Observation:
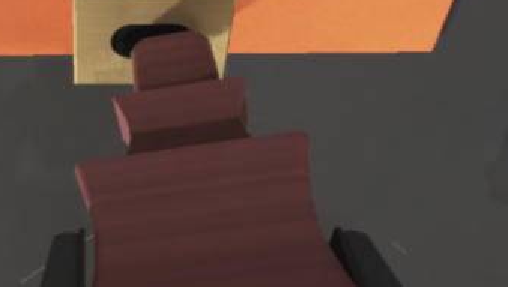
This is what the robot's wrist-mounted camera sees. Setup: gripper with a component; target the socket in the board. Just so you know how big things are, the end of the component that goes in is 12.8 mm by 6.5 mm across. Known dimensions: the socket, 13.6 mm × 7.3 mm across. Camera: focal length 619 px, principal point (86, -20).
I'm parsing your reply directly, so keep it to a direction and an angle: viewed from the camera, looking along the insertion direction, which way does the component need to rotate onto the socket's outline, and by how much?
clockwise 12°
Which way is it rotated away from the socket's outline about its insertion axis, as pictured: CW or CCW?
CCW
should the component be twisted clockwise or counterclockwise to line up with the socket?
clockwise
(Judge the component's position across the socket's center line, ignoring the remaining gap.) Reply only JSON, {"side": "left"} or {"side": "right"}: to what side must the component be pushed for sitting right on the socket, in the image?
{"side": "left"}
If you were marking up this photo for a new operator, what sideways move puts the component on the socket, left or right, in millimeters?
Left, 2.7 mm
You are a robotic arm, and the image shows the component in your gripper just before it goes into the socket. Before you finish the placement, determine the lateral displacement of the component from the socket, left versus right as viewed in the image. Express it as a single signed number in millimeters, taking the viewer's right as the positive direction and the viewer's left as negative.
+2.7 mm
